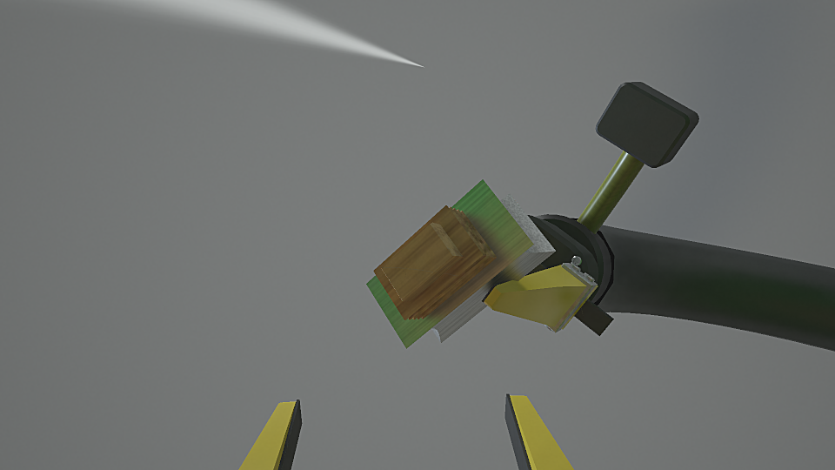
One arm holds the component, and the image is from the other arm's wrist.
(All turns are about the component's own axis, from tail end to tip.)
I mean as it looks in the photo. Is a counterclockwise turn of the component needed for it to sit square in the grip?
yes
